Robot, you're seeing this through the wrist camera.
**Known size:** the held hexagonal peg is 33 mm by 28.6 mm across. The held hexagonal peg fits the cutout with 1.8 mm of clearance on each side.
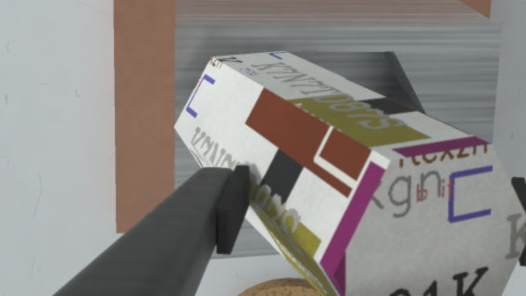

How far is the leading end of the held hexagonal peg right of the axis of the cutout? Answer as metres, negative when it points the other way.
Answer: -0.0211
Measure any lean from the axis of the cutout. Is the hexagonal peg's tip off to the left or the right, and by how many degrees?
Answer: The left, 16°
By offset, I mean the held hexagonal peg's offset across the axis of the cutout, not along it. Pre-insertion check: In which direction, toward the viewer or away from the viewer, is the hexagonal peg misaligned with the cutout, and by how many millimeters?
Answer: Toward the viewer, 12.3 mm
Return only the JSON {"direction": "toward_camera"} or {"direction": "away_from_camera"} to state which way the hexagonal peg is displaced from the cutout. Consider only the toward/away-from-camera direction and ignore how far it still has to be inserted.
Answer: {"direction": "toward_camera"}
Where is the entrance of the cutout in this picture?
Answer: (351, 118)
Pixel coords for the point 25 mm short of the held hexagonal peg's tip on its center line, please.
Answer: (293, 148)
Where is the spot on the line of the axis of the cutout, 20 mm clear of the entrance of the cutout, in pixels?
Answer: (369, 148)
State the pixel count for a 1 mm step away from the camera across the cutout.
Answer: 4.0
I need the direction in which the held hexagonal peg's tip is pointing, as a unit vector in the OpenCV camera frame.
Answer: [-0.52, -0.14, 0.85]
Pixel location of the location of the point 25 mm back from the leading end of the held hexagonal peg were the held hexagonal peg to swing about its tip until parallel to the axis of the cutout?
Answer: (259, 159)
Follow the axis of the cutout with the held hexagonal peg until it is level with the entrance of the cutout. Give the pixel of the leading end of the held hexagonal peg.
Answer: (247, 108)
